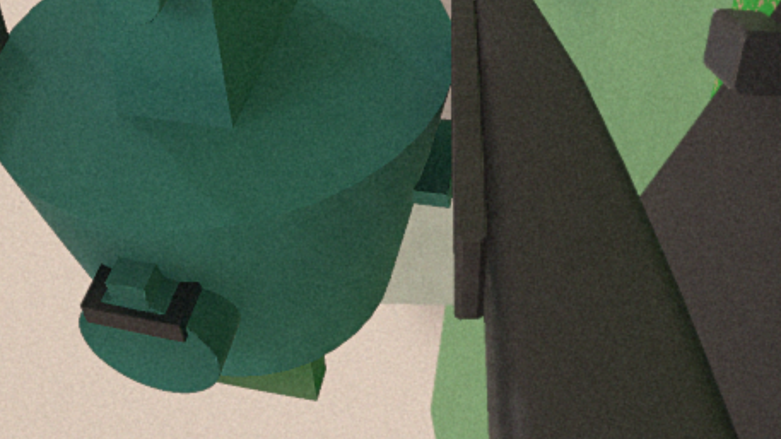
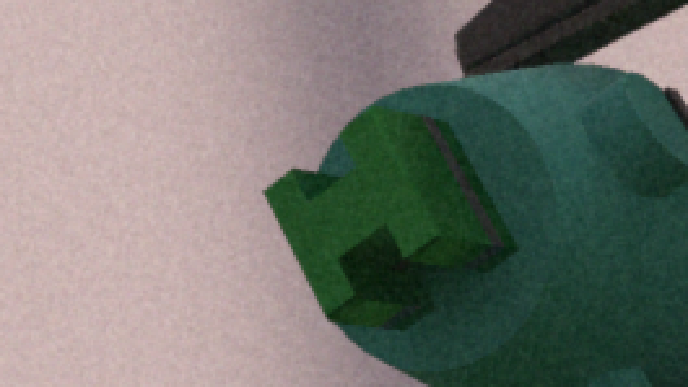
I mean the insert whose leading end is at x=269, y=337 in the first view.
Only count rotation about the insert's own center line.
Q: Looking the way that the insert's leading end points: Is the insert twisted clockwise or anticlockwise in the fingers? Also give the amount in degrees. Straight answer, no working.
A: Clockwise, 9 degrees
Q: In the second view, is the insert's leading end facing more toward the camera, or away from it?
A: Toward
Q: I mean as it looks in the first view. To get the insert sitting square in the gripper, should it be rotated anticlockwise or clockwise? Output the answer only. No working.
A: Anticlockwise
